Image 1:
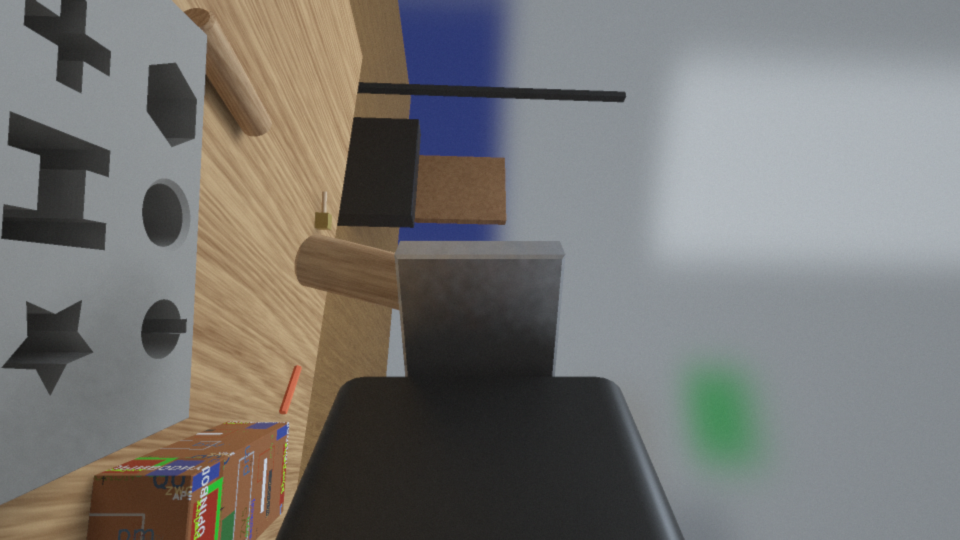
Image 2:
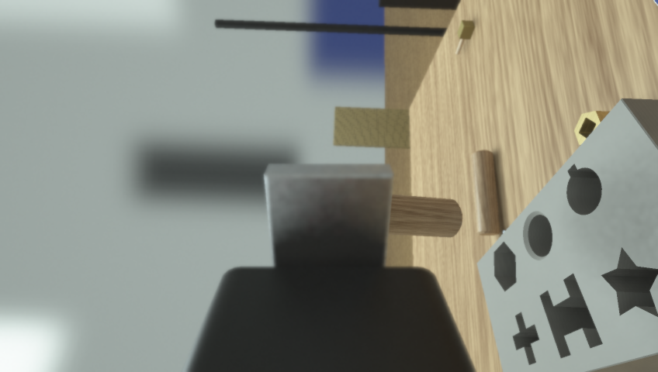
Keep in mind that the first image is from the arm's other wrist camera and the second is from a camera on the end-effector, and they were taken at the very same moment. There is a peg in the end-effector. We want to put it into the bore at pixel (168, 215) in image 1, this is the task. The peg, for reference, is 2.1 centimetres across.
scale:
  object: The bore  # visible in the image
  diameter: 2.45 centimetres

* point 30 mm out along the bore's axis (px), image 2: (485, 233)
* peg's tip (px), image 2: (452, 218)
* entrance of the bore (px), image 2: (536, 235)
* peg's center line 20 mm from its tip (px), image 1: (354, 270)
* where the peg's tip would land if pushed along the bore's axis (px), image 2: (551, 222)
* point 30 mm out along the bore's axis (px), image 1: (246, 217)
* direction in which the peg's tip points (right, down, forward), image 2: [0.97, 0.08, 0.24]
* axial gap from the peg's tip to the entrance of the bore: 53.9 mm
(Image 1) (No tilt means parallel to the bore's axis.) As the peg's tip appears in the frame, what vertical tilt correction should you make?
Tip tilted down
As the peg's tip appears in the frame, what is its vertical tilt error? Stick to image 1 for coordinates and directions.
Tip tilted up
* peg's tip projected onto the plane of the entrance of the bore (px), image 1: (165, 255)
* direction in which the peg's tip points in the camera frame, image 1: [-0.97, -0.24, 0.09]
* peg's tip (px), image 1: (306, 258)
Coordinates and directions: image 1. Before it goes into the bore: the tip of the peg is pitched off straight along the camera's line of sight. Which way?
Away from the lens
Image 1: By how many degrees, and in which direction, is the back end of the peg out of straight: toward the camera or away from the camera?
8°, toward the camera
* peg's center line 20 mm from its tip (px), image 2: (420, 216)
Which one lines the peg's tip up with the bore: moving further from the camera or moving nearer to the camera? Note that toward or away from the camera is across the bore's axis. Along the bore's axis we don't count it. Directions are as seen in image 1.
further
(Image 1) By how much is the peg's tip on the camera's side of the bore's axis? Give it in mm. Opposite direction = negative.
+2.1
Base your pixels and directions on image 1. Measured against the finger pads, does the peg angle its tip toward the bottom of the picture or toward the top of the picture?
up
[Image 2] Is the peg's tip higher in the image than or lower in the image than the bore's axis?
higher
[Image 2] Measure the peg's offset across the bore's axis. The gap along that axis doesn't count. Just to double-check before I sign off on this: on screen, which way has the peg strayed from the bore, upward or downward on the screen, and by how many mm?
Upward, 7.7 mm
